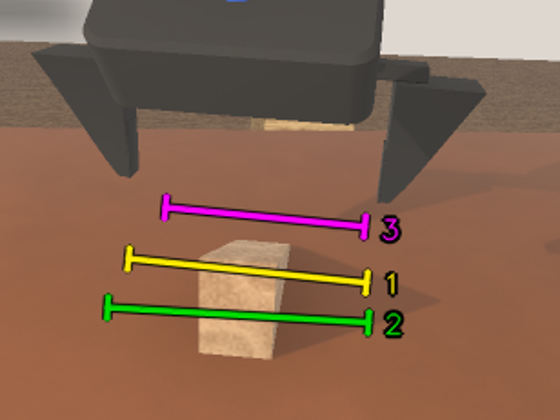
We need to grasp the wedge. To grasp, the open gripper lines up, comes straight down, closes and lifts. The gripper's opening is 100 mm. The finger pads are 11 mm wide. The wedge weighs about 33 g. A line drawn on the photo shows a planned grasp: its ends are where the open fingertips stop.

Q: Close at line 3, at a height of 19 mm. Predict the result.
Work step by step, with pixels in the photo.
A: Open fingertips: (165, 207) and (364, 226)
Way in: clear.
Between the pads: nothing. They close 12 mm short of it.
Answer: The fingers miss it, and close on air.
